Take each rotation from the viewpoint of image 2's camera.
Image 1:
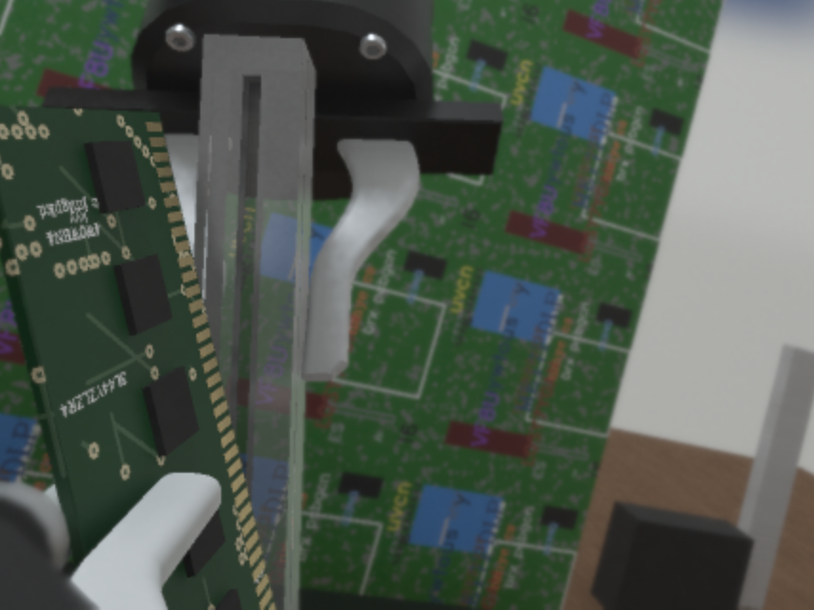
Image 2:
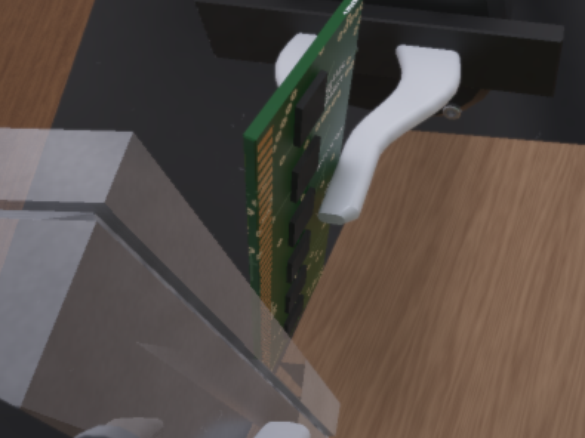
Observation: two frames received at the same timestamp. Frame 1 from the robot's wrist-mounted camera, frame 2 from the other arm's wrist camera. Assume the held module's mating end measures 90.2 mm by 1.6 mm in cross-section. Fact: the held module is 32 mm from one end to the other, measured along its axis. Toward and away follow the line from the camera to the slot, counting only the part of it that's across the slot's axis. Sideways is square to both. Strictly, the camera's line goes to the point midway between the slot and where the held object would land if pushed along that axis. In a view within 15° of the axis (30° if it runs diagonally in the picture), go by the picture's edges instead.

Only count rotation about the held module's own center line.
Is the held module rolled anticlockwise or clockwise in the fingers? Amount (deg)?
clockwise, 14°
